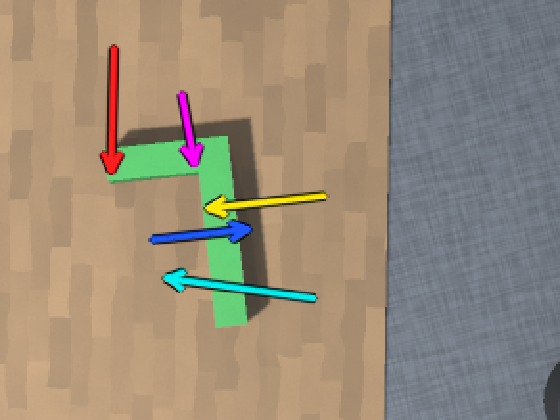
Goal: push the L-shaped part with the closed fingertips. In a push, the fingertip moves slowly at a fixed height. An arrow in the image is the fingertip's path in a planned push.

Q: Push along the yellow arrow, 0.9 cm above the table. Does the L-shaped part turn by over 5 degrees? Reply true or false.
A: false
